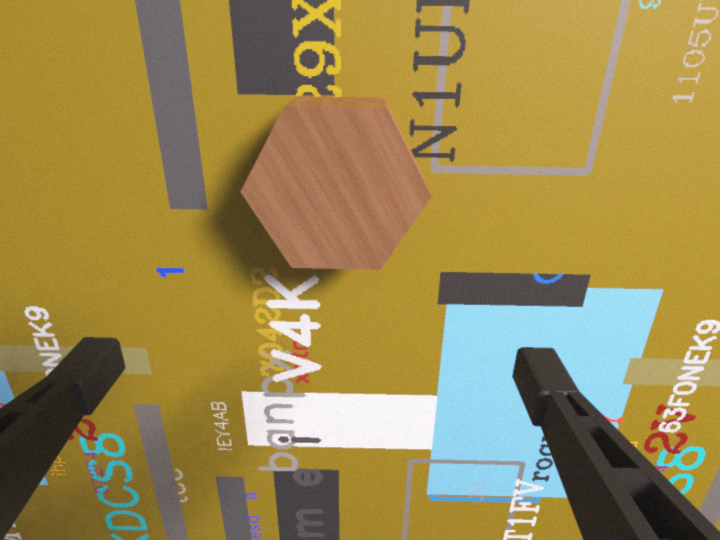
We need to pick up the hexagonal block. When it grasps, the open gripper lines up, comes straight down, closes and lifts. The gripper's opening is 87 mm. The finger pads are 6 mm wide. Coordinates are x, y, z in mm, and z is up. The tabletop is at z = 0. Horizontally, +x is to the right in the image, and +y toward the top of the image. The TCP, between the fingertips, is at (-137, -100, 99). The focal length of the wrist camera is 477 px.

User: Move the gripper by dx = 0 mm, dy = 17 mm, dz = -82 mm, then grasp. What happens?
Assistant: It's held firmly, and lifts cleanly.

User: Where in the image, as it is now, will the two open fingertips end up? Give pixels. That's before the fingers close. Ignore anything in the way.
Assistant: (219, 179) and (459, 184)

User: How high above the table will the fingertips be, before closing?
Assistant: 17 mm

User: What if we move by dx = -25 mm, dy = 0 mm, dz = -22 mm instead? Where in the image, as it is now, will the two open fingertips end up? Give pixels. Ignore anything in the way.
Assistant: (71, 302) and (397, 309)

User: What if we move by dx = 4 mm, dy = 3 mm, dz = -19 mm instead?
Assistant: (171, 300) and (513, 308)

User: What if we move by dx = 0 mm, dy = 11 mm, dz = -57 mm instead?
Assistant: (198, 220) and (470, 226)

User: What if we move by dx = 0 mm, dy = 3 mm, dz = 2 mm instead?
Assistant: (116, 347) and (518, 356)
